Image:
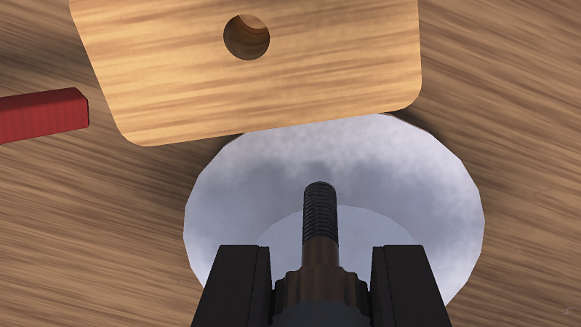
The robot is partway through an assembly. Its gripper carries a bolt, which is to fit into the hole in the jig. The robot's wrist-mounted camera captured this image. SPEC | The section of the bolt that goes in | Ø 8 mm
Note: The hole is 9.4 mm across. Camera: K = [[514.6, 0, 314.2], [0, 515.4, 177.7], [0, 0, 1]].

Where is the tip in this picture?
(320, 193)
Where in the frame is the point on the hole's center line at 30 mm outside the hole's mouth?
(224, 98)
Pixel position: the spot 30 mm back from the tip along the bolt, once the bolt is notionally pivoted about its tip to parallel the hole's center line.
(321, 282)
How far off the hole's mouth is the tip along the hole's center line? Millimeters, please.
0 mm
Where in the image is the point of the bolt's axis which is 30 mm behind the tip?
(320, 291)
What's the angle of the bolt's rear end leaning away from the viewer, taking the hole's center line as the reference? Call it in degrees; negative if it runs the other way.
5
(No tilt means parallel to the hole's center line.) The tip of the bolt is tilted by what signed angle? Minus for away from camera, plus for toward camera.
+5°
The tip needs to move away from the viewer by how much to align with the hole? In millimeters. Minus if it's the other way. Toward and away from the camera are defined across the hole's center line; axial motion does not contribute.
-35
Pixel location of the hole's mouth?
(246, 37)
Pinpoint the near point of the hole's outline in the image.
(247, 14)
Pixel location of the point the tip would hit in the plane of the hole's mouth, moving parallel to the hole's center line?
(320, 192)
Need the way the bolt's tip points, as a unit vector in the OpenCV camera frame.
[0.01, -0.60, 0.80]
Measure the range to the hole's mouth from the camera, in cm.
10.8 cm
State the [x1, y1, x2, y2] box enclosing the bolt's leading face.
[304, 180, 336, 205]
